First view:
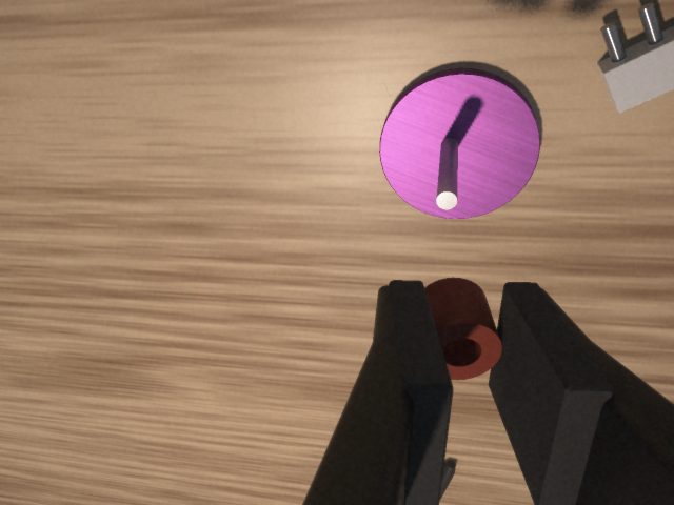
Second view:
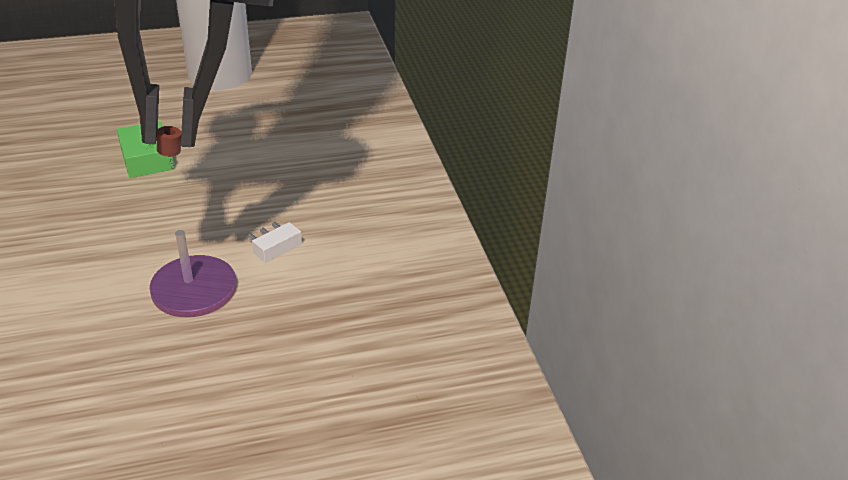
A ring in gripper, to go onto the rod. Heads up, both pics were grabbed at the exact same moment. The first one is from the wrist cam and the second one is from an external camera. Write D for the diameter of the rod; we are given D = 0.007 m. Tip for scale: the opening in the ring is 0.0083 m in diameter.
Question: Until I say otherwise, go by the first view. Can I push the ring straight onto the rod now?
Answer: No. Tilt the ring's rear end 10° left, pivoting on its leading end. Shift the ring 2 mm left and 10 mm away from the camera. Then slide it straight on.
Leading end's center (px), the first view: [449, 305]
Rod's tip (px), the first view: [446, 200]
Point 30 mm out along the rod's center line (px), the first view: [444, 250]
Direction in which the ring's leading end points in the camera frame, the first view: [0.02, -0.57, 0.82]
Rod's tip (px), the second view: [179, 232]
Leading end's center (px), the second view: [168, 150]
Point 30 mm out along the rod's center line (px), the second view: [173, 200]
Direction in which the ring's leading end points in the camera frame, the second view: [-0.20, 0.79, 0.59]
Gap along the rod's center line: 66 mm
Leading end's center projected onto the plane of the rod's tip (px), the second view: [181, 224]
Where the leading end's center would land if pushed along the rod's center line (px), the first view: [453, 175]
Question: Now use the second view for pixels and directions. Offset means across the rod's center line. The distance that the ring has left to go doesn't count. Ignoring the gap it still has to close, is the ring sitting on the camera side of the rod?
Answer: No
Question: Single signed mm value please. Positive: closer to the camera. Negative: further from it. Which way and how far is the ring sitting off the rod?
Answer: -9
